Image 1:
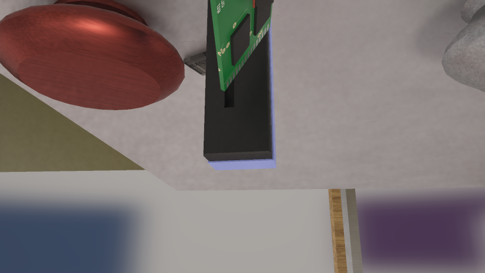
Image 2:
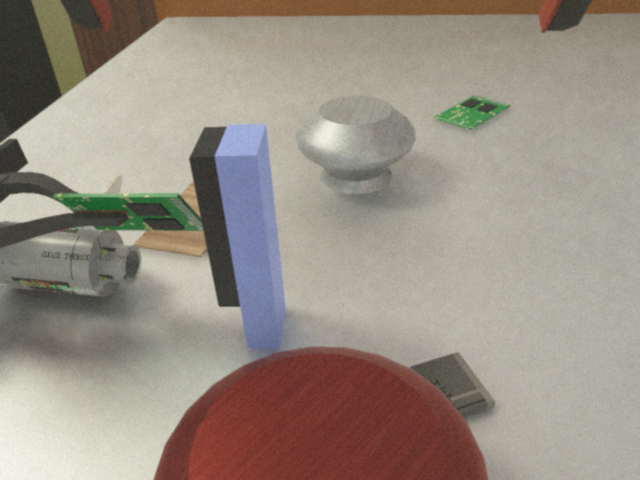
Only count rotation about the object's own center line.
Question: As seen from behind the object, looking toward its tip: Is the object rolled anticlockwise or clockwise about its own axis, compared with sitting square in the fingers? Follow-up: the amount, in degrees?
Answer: clockwise, 30.7°

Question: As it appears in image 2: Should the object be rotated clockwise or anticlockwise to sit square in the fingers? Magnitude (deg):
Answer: clockwise, 30.7°

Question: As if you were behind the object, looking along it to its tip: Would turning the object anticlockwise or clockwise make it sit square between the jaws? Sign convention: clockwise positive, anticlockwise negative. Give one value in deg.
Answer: -30.7

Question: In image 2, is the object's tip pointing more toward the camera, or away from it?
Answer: toward
